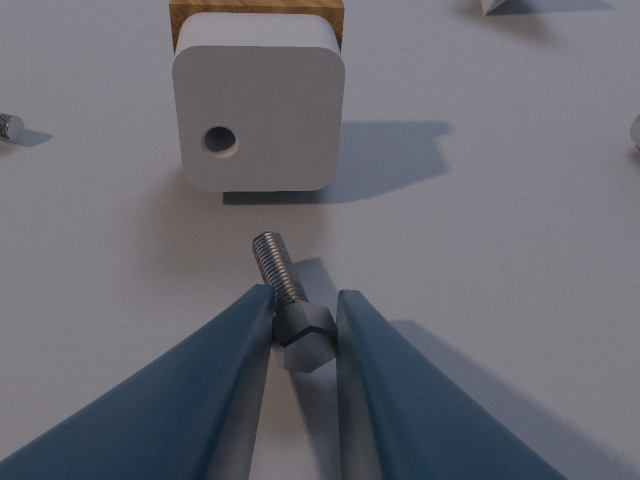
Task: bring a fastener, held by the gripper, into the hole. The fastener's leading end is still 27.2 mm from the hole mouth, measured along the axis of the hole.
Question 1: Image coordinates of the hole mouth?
(220, 142)

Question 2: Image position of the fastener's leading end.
(266, 242)

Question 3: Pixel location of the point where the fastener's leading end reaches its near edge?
(266, 229)

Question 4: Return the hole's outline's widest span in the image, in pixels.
32

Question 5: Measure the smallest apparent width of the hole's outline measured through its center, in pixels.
27

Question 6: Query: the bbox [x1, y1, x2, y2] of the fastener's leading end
[251, 229, 281, 254]

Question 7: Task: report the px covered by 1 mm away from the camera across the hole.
3.2

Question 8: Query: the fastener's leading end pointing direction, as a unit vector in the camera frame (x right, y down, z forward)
[-0.30, -0.60, 0.75]

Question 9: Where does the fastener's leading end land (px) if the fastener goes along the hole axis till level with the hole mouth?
(263, 179)

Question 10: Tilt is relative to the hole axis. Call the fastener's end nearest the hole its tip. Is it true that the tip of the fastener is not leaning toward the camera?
Yes

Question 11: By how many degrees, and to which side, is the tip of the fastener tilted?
12° to the left

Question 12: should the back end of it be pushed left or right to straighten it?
left

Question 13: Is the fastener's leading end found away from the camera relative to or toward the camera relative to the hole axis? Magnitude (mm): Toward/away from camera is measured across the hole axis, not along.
11.7 mm away

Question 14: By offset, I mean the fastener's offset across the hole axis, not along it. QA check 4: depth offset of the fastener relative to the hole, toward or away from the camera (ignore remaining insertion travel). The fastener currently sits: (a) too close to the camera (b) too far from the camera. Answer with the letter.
b

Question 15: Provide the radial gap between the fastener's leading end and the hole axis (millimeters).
16.8
